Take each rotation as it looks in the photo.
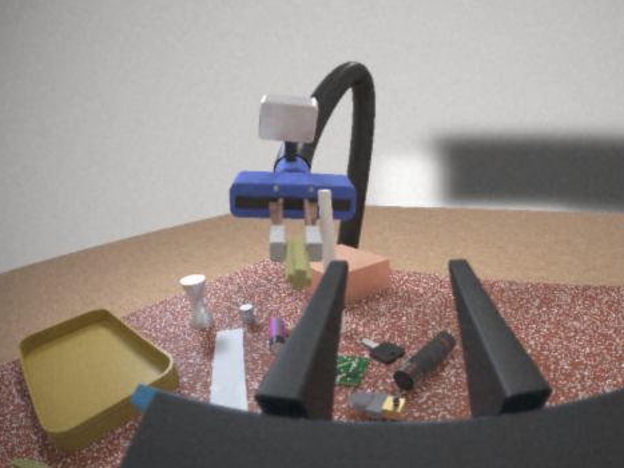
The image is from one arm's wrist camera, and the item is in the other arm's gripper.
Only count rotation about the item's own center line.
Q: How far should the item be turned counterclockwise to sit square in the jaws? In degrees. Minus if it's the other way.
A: 12
